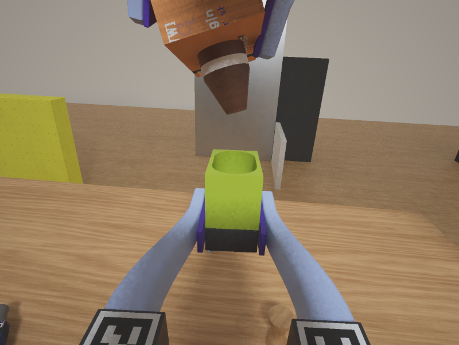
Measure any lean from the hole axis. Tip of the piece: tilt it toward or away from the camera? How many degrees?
Away, 10°
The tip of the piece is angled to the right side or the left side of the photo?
It is angled to the right side.
